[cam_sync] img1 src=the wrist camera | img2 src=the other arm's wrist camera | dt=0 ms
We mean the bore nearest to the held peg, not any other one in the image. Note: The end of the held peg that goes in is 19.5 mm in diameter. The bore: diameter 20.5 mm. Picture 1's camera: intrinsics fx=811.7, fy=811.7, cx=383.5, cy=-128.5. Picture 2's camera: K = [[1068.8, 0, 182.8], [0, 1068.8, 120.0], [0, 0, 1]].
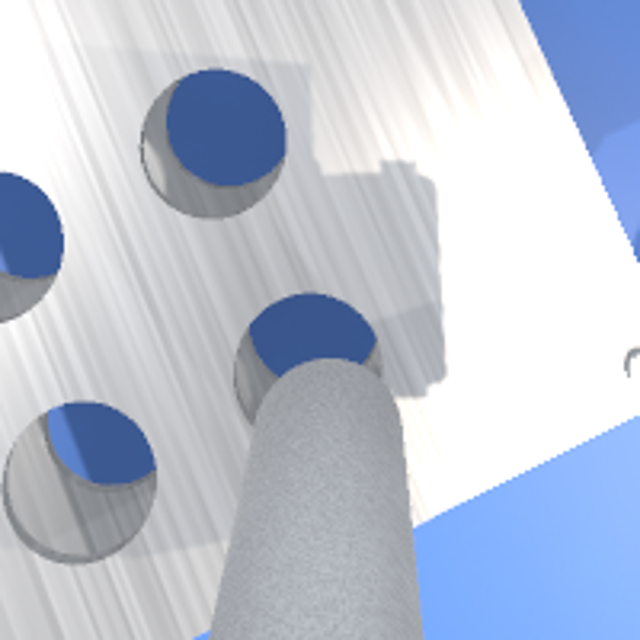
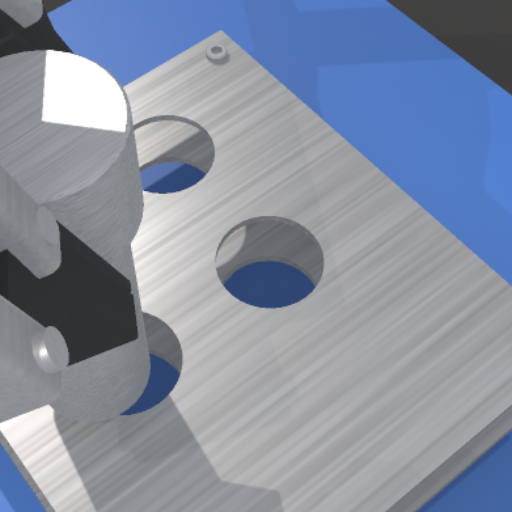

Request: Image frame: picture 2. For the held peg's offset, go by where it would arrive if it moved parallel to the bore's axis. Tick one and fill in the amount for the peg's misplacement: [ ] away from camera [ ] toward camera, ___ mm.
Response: Toward camera, 2.8 mm
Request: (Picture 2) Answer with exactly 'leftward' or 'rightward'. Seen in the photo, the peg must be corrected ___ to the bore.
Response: rightward
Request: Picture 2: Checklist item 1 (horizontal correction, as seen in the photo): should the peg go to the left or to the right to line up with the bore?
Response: Right
